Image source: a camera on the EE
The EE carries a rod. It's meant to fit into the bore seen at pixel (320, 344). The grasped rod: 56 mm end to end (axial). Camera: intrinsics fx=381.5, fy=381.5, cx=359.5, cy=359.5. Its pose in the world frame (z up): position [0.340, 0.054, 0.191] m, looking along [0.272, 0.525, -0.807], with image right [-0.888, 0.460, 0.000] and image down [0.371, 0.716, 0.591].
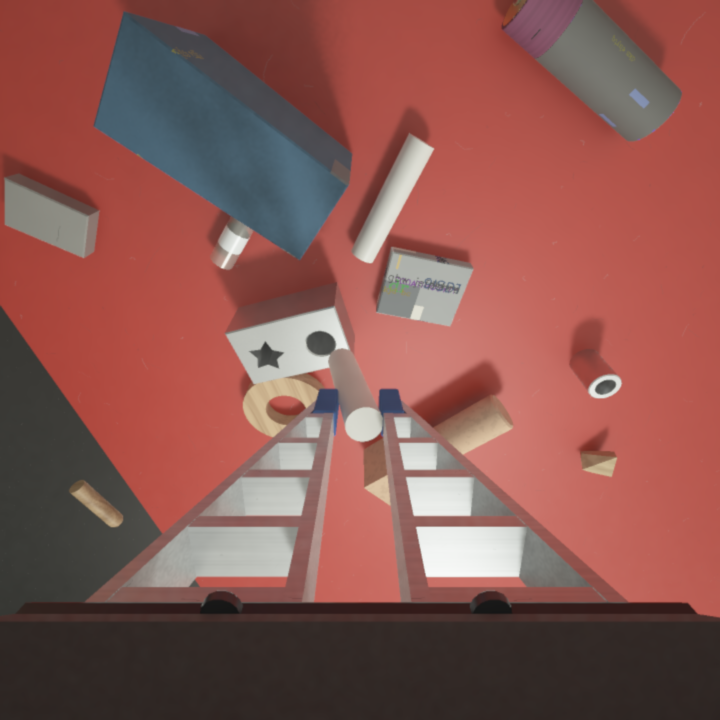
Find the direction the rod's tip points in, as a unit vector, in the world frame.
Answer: [0.27, 0.15, -0.95]

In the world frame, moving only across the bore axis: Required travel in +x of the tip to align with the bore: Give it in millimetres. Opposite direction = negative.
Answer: 14.2

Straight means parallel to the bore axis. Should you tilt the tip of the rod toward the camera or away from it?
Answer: toward

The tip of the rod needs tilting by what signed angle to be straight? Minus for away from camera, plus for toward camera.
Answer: +16°

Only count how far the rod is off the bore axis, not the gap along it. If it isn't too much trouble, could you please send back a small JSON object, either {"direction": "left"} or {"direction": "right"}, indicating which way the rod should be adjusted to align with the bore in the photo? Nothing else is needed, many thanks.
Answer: {"direction": "left"}

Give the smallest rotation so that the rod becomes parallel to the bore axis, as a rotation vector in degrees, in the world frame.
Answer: [-9, 16, 0]

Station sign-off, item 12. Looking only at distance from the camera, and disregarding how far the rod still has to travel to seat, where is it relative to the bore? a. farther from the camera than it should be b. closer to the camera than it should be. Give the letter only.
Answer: b

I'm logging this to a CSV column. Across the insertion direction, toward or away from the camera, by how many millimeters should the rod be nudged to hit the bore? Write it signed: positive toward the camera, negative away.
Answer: -9.3
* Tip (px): (341, 360)
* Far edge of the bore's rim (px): (319, 355)
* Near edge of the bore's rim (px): (321, 331)
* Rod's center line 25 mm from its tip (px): (349, 383)
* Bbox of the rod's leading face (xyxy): [328, 348, 354, 373]
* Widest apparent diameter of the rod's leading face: 27 px
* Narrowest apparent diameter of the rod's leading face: 25 px
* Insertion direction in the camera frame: [0.00, -0.59, 0.81]
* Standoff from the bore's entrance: 25.1 mm
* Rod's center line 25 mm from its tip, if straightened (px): (339, 398)
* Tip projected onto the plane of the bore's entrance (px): (343, 331)
